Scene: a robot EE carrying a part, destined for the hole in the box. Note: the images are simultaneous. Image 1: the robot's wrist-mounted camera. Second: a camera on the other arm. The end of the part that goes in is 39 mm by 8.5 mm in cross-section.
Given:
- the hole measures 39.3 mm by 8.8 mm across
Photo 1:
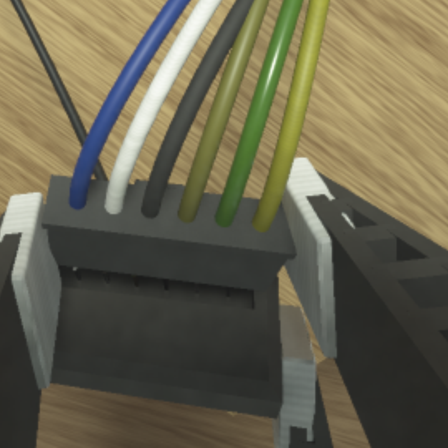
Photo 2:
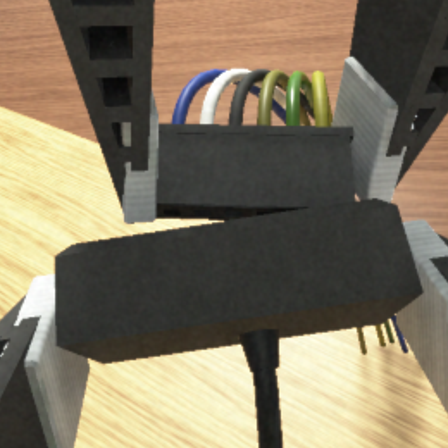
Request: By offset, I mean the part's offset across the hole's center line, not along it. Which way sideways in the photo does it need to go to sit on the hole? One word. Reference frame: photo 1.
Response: left
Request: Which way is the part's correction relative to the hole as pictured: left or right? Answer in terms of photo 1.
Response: Left
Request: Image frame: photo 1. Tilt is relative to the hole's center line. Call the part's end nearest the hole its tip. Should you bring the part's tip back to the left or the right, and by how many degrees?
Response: The right, 10°
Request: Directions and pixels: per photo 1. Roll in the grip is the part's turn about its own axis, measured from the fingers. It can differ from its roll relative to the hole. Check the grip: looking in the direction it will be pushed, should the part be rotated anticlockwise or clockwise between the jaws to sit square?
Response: It should be rotated anticlockwise between the jaws.
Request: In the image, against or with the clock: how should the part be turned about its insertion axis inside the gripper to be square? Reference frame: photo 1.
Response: against the clock
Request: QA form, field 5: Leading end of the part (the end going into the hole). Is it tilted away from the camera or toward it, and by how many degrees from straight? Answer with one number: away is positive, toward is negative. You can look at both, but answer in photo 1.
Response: 2°
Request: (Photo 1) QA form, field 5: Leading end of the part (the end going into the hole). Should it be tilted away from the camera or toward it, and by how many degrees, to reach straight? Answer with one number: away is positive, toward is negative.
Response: -2°
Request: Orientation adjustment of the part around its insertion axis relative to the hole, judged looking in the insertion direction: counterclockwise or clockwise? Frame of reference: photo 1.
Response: clockwise
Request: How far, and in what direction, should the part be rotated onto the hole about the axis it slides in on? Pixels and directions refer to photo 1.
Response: 3 degrees clockwise
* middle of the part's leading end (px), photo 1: (158, 255)
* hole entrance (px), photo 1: (148, 273)
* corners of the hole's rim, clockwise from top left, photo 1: (56, 242), (253, 261), (254, 309), (46, 285)
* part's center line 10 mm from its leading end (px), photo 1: (163, 231)
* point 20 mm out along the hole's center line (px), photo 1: (138, 228)
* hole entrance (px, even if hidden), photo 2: (243, 243)
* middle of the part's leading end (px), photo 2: (249, 214)
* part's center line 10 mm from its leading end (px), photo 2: (249, 167)
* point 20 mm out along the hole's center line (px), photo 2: (226, 147)
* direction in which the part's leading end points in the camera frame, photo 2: [-0.05, 0.88, -0.46]
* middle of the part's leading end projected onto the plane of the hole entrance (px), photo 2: (254, 244)
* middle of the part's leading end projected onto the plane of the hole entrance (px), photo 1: (160, 267)
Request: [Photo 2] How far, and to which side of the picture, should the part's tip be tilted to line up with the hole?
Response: 10° to the right
